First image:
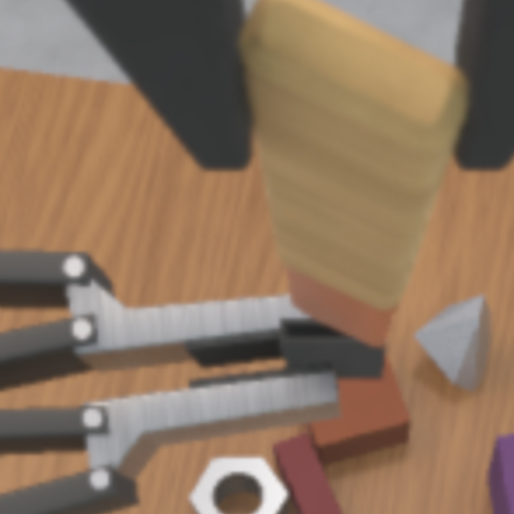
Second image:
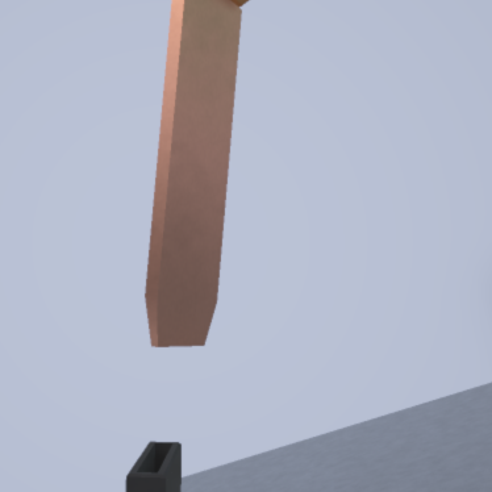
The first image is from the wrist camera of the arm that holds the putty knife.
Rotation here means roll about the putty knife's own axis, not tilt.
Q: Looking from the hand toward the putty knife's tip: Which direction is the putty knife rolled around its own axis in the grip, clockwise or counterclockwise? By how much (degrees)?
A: clockwise, 24°

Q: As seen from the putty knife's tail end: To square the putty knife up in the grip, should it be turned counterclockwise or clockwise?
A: counterclockwise

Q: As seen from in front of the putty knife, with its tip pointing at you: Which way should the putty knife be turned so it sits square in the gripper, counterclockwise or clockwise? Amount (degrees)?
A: clockwise, 24°
